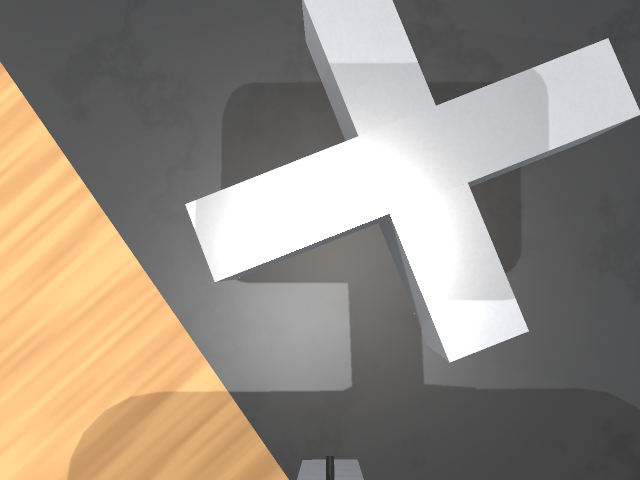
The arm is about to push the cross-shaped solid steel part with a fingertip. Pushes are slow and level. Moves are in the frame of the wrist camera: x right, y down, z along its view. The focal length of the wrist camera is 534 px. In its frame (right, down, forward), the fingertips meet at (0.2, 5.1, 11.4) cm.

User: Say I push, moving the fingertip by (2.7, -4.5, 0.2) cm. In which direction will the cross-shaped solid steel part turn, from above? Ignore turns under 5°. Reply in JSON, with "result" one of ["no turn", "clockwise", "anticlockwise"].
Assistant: {"result": "anticlockwise"}
